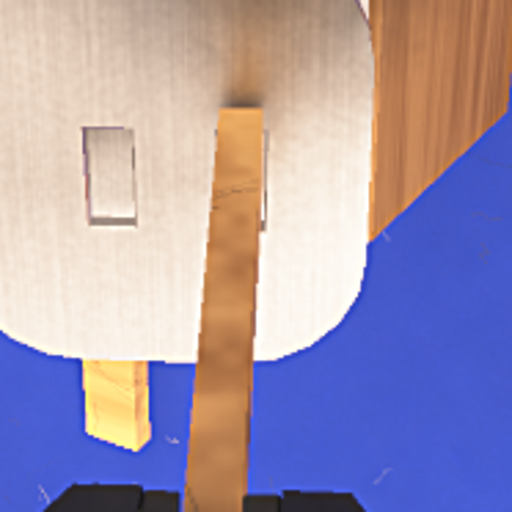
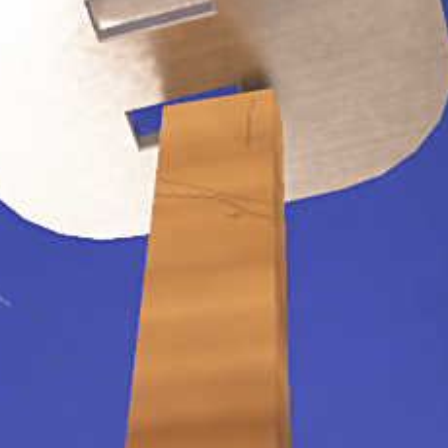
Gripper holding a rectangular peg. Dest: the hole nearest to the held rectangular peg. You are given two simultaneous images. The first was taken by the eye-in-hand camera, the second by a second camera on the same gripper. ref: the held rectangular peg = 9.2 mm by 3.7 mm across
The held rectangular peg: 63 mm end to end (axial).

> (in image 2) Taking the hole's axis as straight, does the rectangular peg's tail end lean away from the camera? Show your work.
If it were straight, the rectangular peg would be seen about 36° from end-on
It's seen about 38° from end-on
Its tail end leans 38 - 36 = 2° away from the camera, so its tip points towards the camera
So: yes
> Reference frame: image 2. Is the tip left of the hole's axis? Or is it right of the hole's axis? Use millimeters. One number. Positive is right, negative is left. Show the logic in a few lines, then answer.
Tip at (222,114), hole at (188,118)
Gap along the axis ≈ 0.7 mm
Pushed straight in, it lands at (222,109)
Its miss has a component of 34.6 px right
Scale that way ≈ 11.99 px/mm
Offset = 34.6 / 11.99 = 2.9 mm
So: 2.9
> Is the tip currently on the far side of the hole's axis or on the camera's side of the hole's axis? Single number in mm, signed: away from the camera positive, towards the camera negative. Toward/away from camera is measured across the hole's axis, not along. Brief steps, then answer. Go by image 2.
Image 2: tip at (222,114), hole at (188,118)
Image 1: tip at (241,155), hole at (242,182)
Let g be the gap along the axis, d the offset away from image 2's camera, and s the offset to the right in image 2
s ≈ 2.9 mm
In image 2 it looks -0.1 mm out along the axis: 0.59 g + 0.81 d - 0.02 s = -0.1
In image 1 it looks -0.3 mm across the axis (right is positive): 1.0 d + 0.08 s = -0.3
Solving: g = 0.7 mm, d = -0.5 mm
So: -0.5
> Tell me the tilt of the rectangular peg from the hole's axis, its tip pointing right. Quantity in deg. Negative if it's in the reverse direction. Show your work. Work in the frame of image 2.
Tip at (222,114)
30 mm back along its center line: (209,420)
If it were straight, that would be at (263,408)
The difference has a component of 54.7 px left
At about 16.39 px/mm, that's 54.7 / 16.39 = 3.3 mm
Its tail end leans asin(3.3 / 30) = 6° that way, so its tip points right
So: 6
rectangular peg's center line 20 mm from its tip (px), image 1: (231,301)
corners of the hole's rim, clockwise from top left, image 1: (218,131), (265,132), (264,230), (219,229)
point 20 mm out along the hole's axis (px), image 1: (229,304)
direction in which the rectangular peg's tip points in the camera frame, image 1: [0.02, -0.66, 0.75]
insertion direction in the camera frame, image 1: [0.03, -0.57, 0.82]
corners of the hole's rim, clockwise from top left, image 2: (127,113), (237,86), (248,123), (140,149)
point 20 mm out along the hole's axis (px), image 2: (204,291)
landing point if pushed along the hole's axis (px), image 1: (241,151)
